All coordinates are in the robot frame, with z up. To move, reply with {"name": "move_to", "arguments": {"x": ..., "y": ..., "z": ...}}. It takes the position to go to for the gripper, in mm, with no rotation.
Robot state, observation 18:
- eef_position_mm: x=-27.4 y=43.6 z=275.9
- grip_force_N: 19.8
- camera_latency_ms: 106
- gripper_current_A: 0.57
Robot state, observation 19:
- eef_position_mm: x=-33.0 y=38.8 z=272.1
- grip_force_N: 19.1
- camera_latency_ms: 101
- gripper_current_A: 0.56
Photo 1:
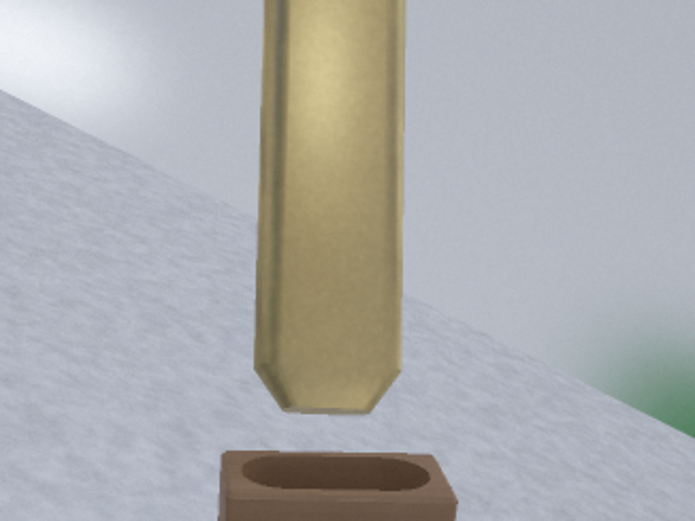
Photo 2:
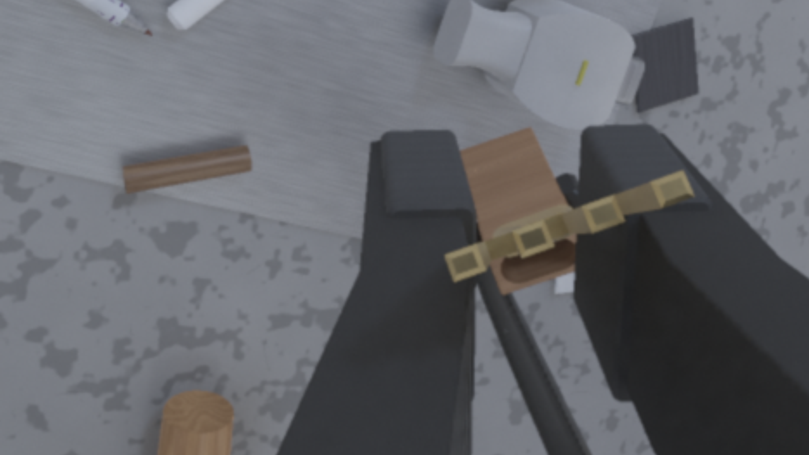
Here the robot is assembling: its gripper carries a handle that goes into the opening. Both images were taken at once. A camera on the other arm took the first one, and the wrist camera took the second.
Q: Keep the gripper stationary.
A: {"name": "move_to", "arguments": {"x": -33.0, "y": 38.8, "z": 272.1}}
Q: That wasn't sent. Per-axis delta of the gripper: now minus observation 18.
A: x=-5.6 y=-4.8 z=-3.8
